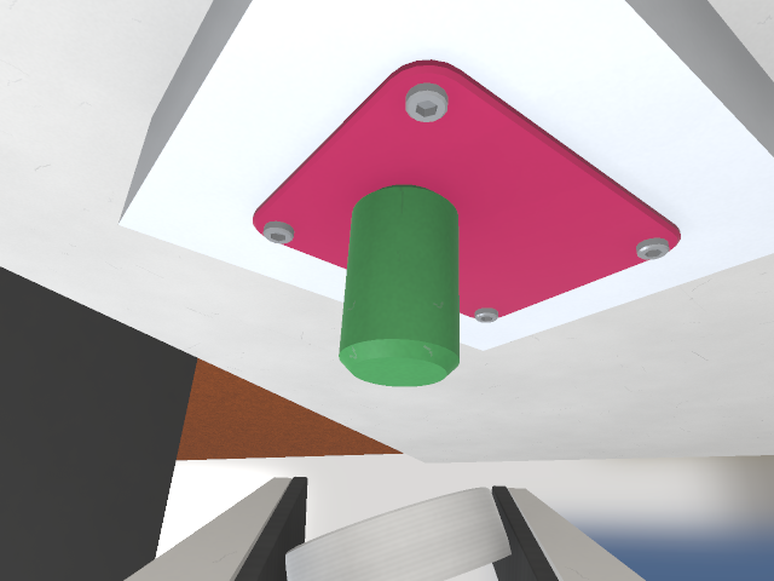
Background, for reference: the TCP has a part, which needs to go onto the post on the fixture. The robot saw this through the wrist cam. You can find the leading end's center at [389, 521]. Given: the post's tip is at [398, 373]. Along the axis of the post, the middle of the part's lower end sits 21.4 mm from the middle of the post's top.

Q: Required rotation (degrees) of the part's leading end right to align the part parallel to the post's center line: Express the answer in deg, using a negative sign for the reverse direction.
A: 19
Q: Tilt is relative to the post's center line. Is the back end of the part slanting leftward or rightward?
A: It slants rightward.
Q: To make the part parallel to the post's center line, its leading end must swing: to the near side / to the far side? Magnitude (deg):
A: near side, 1°
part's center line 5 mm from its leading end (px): [399, 560]
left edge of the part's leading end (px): [284, 556]
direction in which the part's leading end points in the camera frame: [-0.29, -0.85, 0.43]
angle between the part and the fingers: 64°
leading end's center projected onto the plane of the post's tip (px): [395, 373]
